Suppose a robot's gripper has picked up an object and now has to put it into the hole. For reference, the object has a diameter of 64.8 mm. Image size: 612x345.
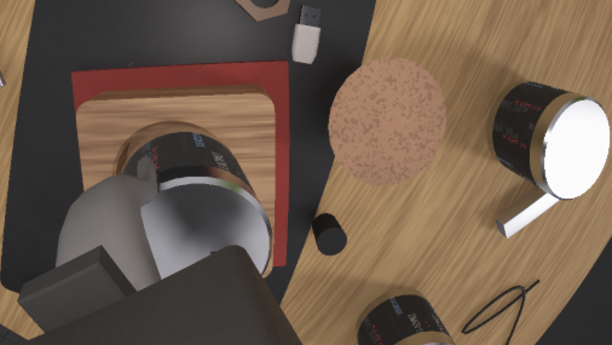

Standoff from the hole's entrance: 11.8 mm
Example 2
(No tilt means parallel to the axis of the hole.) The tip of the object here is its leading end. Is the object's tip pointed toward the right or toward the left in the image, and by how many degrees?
Toward the left, 10°
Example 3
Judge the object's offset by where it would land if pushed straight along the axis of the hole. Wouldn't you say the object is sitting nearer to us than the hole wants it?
Yes
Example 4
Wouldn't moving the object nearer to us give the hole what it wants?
No
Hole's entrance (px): (173, 182)
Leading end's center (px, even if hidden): (180, 184)
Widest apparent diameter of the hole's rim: 119 px
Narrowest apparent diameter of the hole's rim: 111 px
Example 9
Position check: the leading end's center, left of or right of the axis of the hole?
Right
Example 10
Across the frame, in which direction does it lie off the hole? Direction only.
right
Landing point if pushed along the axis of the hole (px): (182, 177)
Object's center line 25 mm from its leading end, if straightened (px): (175, 202)
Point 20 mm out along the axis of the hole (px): (169, 195)
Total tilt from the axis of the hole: 10 degrees
